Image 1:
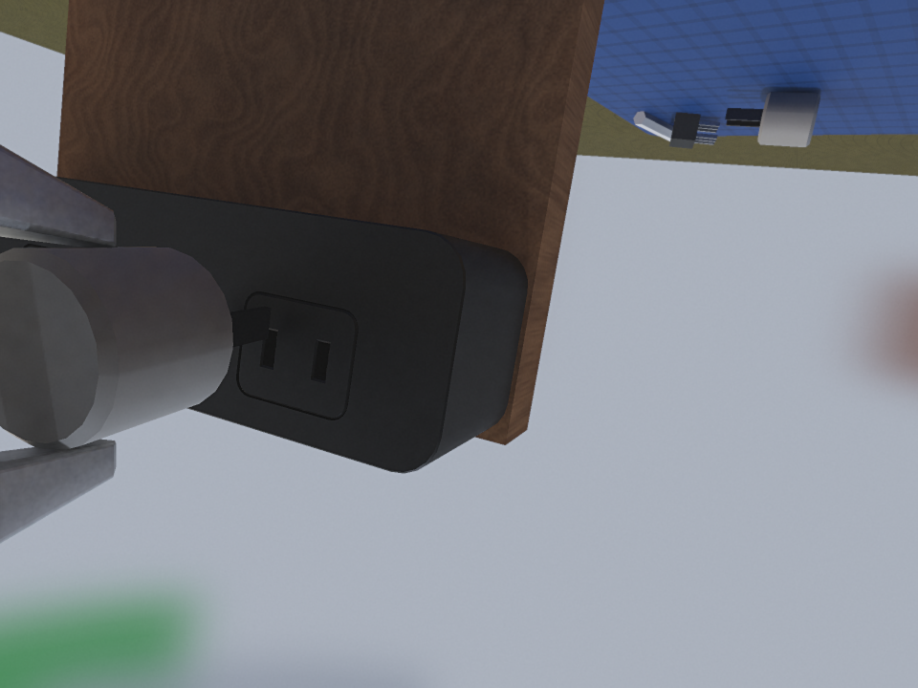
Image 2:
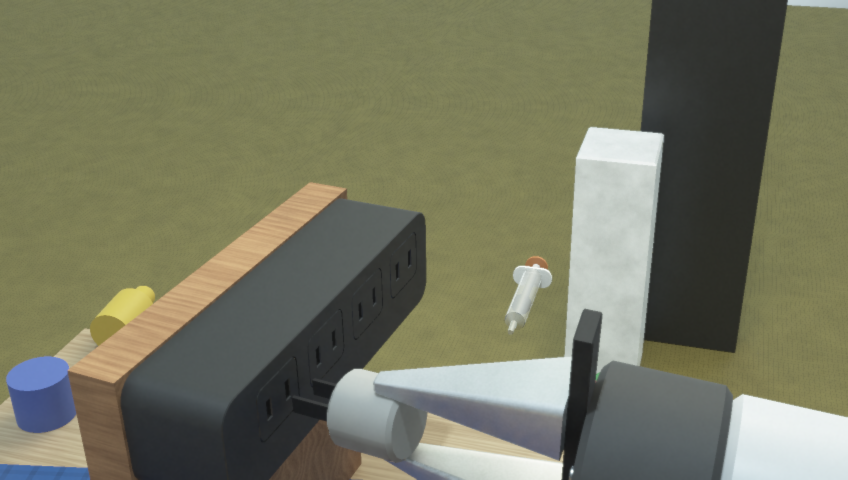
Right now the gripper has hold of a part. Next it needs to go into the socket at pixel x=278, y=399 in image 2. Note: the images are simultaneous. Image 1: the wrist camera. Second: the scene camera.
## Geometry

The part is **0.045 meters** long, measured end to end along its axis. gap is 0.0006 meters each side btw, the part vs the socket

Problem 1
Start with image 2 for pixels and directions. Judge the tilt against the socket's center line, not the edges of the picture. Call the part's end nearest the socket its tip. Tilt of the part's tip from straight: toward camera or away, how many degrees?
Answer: Away, 7.0°

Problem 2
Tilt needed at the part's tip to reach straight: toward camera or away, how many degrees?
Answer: Toward, 7.0°

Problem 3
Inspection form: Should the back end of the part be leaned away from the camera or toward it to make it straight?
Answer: The back end should be leaned 7.0° away from the camera.

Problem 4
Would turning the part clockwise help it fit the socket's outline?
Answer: No.

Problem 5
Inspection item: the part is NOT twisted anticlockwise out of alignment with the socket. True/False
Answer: True

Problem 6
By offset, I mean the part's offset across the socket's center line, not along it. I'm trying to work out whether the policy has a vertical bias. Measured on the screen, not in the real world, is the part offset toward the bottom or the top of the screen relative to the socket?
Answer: Top

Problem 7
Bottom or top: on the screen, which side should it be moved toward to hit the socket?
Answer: bottom

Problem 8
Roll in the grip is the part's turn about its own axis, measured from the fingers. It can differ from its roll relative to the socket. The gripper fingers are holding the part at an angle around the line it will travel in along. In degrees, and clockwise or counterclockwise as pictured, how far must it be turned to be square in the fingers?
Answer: 12.8 degrees, counterclockwise

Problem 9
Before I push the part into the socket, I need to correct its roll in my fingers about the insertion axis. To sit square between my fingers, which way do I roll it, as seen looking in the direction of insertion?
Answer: Counterclockwise

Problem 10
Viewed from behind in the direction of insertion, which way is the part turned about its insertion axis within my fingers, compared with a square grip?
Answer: Clockwise

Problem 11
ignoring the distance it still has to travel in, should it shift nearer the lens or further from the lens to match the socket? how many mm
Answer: nearer the lens, 13.1 mm

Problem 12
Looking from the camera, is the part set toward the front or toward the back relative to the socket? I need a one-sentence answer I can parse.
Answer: It is set toward the back.
